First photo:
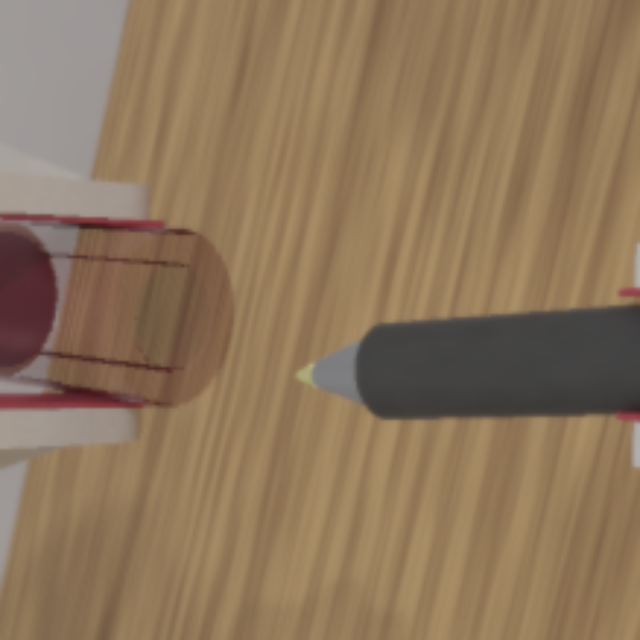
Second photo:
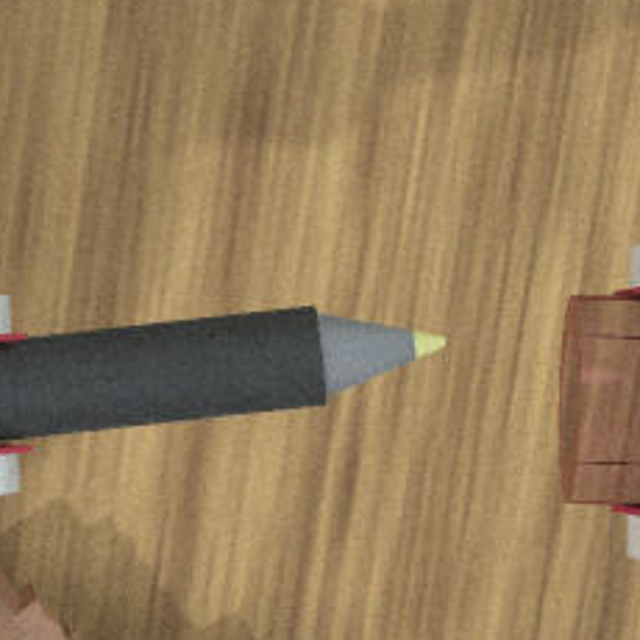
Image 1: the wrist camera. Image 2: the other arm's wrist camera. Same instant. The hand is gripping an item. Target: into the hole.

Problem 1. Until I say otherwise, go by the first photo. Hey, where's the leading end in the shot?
(299, 375)

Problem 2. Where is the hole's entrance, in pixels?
(175, 317)

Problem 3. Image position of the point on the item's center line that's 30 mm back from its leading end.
(548, 363)

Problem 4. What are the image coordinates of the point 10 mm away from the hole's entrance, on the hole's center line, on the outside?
(250, 325)

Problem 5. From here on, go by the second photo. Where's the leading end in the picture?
(444, 341)

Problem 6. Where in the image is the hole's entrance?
(569, 399)

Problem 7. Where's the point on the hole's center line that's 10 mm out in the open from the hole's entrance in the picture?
(452, 396)

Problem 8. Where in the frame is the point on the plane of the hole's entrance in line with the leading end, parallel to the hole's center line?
(561, 344)

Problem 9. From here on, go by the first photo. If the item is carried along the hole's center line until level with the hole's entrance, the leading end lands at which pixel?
(221, 365)

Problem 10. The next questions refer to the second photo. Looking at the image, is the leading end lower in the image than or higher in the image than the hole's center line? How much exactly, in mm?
Higher, 4.9 mm

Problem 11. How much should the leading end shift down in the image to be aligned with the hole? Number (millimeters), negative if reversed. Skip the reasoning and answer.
4.9

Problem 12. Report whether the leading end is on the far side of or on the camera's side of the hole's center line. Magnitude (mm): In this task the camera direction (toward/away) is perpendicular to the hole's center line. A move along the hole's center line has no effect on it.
Far side, 7.5 mm

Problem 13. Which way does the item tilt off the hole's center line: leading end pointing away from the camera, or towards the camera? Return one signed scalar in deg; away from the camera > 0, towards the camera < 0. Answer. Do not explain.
5

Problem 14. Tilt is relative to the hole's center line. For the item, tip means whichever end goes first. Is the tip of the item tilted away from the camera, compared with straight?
Yes

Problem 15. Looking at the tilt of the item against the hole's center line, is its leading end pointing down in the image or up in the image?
Up

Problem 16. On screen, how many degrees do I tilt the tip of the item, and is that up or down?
8°, down

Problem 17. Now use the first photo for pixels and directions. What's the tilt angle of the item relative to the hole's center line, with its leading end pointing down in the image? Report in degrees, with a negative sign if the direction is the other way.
7

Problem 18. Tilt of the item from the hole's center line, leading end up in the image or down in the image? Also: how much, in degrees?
Down, 7°
